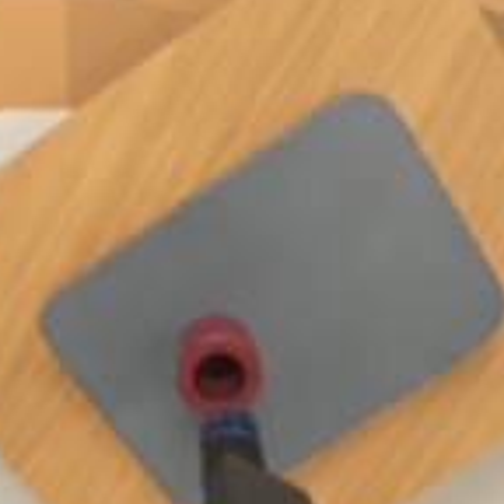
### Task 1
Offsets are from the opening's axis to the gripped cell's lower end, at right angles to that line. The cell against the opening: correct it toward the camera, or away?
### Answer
toward the camera
